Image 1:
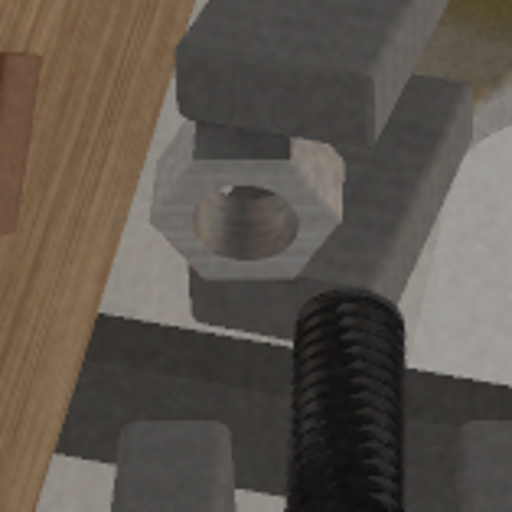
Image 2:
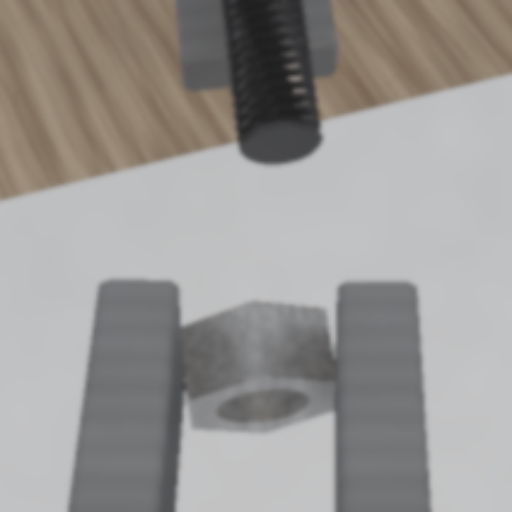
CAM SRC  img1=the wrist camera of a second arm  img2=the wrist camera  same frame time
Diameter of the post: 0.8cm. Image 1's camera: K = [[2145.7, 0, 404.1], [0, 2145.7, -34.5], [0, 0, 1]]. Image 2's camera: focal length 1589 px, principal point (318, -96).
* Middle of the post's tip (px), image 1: (350, 322)
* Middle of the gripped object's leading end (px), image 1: (245, 223)
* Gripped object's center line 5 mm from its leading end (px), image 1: (248, 177)
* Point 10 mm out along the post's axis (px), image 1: (352, 220)
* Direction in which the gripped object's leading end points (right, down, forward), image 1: [0.00, 0.63, -0.78]
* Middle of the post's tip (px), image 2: (281, 146)
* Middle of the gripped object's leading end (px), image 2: (254, 331)
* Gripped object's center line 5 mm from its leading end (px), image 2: (260, 386)
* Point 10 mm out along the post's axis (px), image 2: (294, 249)
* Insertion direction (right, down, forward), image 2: [-0.13, -0.80, 0.58]
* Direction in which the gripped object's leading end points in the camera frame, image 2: [-0.13, -0.80, 0.58]
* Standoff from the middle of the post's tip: 14 mm
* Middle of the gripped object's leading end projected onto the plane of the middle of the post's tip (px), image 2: (239, 192)
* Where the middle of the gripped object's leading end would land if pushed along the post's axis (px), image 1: (234, 361)

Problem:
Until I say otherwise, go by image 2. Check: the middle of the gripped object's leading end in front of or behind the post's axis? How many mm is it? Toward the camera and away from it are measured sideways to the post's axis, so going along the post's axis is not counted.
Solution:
Behind, 8 mm

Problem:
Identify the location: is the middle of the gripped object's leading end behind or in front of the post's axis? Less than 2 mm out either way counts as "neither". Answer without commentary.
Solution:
Behind

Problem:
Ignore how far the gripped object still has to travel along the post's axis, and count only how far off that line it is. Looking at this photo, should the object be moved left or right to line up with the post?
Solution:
It should be moved right.

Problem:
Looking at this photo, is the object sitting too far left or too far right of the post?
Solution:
It's sitting too far left.

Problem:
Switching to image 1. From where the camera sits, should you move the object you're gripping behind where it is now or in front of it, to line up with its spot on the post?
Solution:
In front

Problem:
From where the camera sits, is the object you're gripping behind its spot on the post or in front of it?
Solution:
Behind
